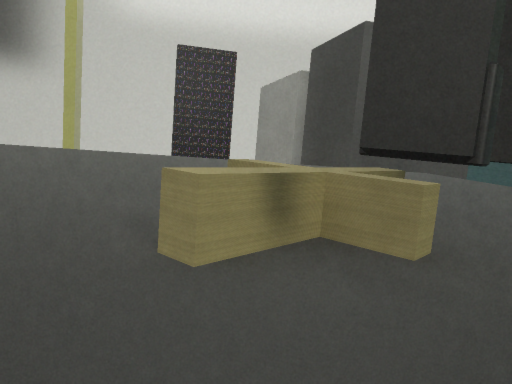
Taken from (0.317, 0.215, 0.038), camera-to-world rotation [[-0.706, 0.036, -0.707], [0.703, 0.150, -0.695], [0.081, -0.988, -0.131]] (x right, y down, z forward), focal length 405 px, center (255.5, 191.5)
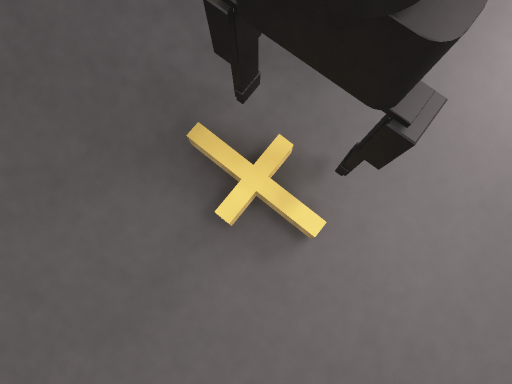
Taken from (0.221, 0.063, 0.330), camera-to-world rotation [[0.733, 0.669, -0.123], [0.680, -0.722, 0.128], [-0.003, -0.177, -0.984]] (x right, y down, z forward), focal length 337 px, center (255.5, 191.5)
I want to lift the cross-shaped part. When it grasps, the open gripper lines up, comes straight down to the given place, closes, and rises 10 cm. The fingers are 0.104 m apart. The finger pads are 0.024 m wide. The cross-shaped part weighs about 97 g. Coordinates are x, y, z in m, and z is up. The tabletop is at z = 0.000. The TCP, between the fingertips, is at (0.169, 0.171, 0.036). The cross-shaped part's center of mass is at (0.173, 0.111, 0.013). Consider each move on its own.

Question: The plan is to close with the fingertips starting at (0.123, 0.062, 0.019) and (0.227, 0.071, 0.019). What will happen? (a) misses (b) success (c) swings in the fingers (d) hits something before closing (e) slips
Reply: b

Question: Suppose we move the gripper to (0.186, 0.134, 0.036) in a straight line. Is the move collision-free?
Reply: Yes.

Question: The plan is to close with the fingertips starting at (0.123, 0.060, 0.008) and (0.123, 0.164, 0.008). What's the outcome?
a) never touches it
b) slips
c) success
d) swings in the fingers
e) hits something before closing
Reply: c

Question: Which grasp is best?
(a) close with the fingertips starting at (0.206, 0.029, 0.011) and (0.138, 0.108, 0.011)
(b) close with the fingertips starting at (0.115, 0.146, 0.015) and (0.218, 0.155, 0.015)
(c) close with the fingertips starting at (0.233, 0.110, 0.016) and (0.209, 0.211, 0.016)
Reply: (b)

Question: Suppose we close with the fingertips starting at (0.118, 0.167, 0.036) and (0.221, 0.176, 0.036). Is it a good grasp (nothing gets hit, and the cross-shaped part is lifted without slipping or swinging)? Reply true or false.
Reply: false

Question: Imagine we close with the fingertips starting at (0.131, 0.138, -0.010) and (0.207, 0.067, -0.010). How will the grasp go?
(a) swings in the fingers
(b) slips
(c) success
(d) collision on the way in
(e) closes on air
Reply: d
